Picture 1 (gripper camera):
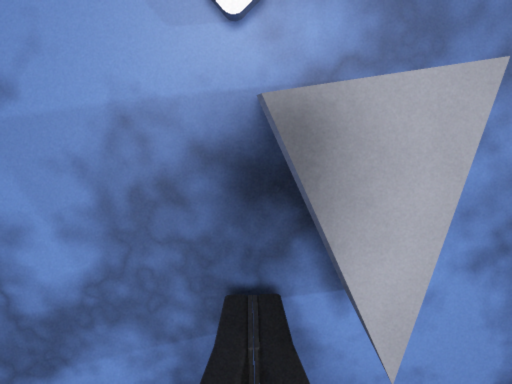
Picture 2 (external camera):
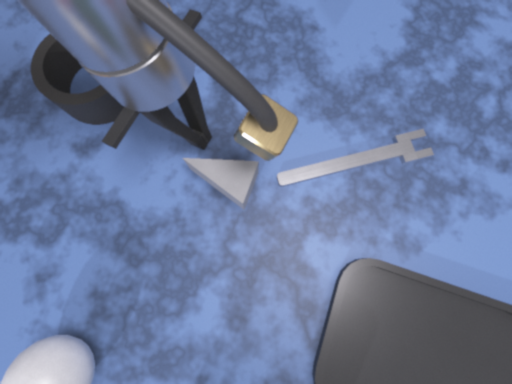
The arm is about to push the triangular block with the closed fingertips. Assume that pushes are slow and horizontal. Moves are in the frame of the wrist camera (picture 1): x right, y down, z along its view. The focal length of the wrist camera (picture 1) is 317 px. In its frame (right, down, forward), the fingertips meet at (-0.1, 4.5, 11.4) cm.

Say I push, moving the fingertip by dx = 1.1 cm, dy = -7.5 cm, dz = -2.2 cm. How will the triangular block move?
It slides, and turns clockwise by about 20° (seen from above).

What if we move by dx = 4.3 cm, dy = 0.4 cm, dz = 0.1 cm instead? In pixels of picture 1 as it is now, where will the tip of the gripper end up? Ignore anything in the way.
(371, 325)
